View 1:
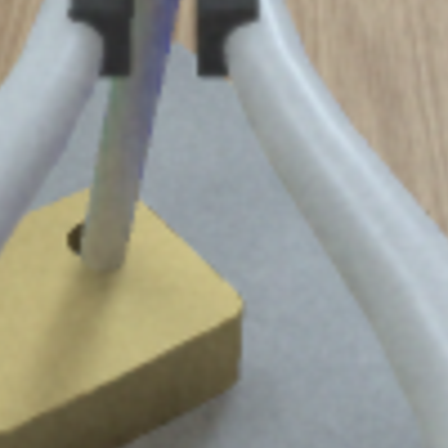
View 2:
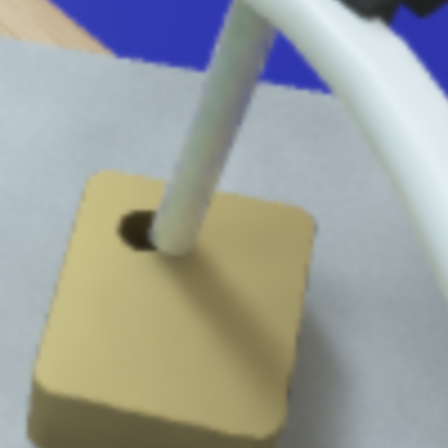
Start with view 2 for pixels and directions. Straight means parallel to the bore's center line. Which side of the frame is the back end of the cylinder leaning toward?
Right
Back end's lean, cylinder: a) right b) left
a
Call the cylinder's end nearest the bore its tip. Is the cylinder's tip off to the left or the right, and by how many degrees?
The left, 6°
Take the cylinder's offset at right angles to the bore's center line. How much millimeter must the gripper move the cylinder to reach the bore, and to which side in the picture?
4 mm to the left
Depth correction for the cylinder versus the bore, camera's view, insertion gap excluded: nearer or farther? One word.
farther
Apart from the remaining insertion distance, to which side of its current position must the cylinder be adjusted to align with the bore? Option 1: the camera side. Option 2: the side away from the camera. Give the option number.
2
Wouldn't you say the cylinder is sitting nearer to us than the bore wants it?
Yes
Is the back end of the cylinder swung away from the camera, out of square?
Yes
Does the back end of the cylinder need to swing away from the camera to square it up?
No
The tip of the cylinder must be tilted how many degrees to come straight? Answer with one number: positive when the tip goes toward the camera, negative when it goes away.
-7°
